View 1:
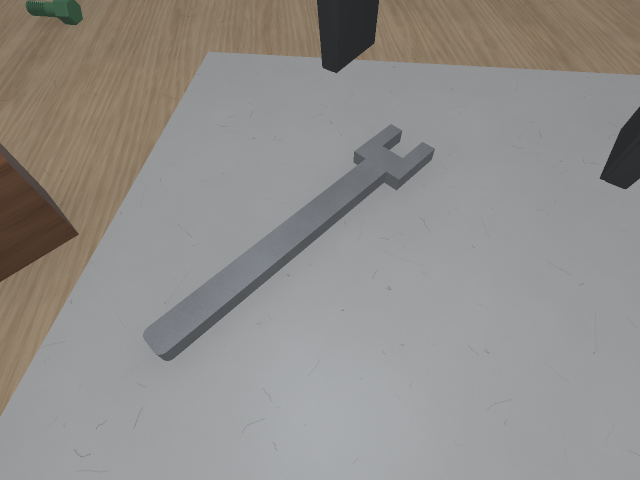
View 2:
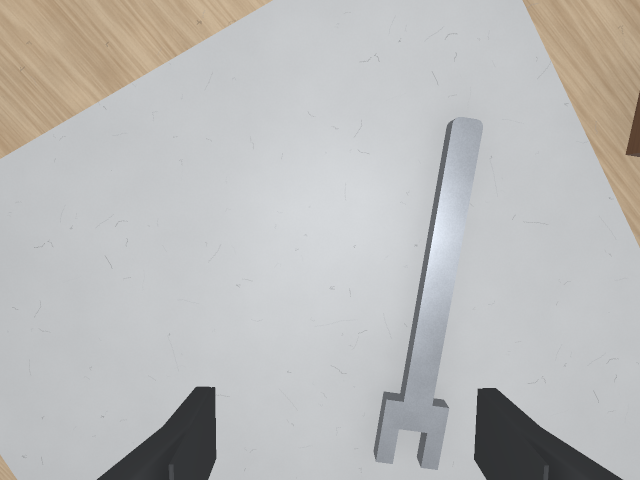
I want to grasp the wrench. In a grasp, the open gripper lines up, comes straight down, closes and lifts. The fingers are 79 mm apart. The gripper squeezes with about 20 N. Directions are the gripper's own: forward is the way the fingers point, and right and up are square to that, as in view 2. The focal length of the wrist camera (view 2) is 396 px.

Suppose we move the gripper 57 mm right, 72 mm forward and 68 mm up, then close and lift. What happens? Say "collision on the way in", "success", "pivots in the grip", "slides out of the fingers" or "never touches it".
never touches it
